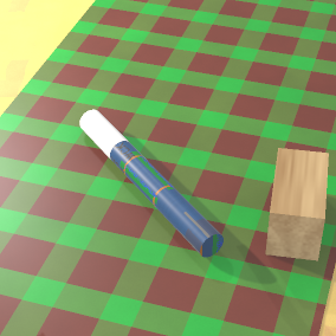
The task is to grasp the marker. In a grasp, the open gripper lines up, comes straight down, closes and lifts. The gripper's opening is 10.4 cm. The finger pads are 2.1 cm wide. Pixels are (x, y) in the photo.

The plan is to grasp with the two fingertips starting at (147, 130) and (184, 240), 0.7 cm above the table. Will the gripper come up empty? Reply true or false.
true
